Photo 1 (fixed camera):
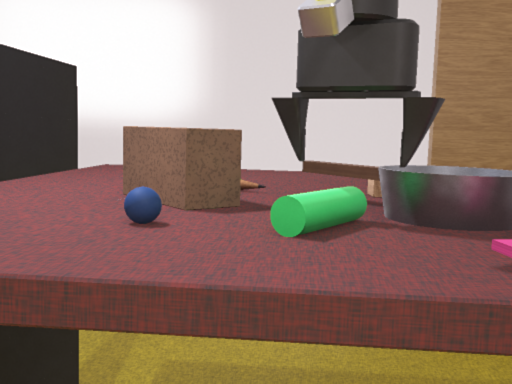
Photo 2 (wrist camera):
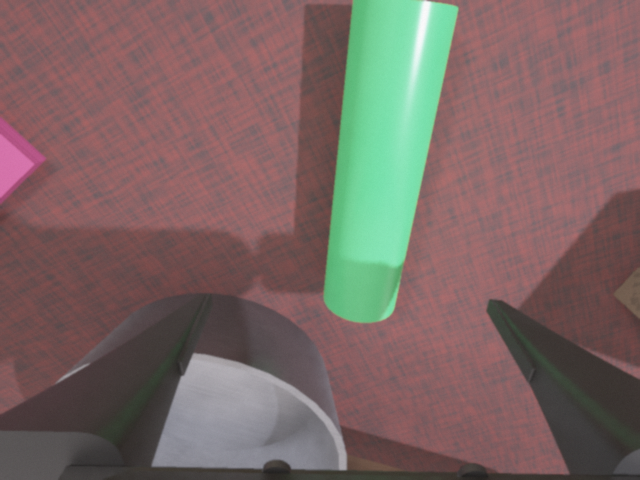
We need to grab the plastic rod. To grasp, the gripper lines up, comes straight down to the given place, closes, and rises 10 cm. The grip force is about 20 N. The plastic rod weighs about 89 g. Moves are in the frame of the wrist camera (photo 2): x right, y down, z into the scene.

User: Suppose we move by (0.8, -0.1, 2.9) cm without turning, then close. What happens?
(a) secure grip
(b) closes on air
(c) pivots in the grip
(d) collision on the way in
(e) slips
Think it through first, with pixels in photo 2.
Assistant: Open fingertips: (252, 287) and (476, 291)
Their height above the table: 3.0 cm
Way in: clear.
The fingers overlap it by 0.3 cm from their tips.
They meet a corner or a slope.
That's too steep for friction to hold.
Answer: e
